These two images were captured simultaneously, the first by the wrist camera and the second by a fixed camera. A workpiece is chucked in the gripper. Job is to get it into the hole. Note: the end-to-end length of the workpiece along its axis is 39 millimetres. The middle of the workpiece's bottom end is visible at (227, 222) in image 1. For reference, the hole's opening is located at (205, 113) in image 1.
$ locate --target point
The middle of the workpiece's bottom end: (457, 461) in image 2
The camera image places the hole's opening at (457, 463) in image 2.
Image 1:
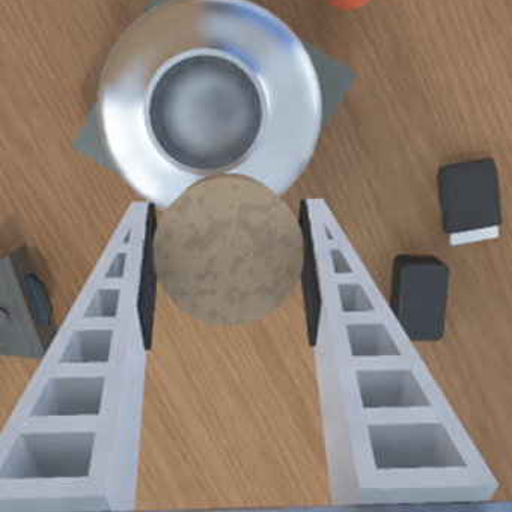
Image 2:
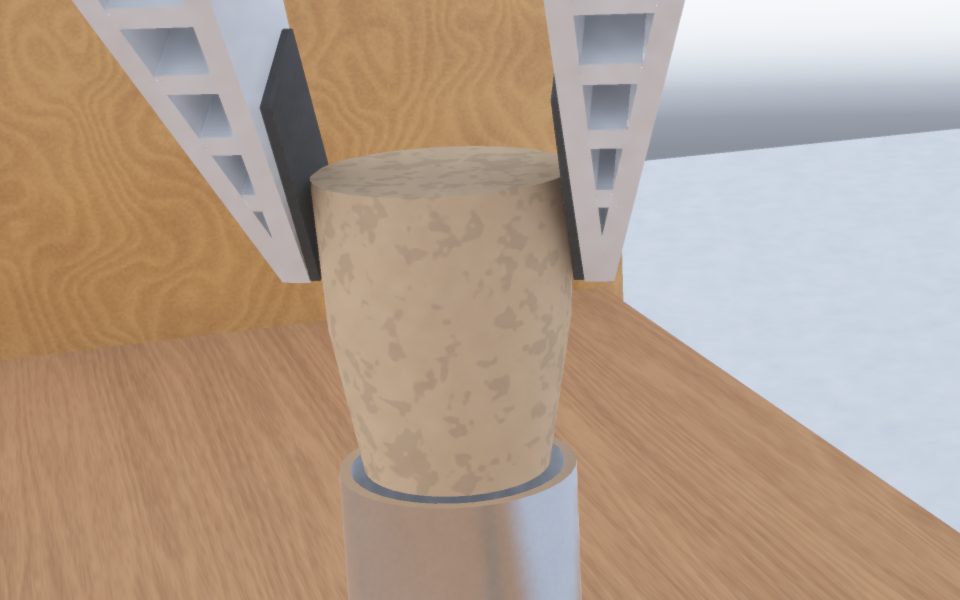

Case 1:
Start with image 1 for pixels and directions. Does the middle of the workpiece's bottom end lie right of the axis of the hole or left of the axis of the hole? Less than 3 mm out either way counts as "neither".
Right
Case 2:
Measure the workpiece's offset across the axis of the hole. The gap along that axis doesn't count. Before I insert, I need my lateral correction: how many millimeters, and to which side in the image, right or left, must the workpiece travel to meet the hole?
6.1 mm, left
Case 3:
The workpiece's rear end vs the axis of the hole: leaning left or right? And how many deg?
0°
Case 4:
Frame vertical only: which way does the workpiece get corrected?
Toward the top
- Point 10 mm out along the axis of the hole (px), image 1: (204, 113)
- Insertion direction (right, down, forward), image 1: [-0.02, -0.21, 0.98]
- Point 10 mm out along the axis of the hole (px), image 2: (454, 399)
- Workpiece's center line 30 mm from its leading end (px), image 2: (445, 237)
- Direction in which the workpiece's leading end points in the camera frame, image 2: [0.05, 0.96, 0.26]
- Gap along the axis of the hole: 11.4 mm
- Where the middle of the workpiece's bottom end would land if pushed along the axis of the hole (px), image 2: (462, 543)
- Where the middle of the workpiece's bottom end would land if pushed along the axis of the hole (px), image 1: (227, 215)
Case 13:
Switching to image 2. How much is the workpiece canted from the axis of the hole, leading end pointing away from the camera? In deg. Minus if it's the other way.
0
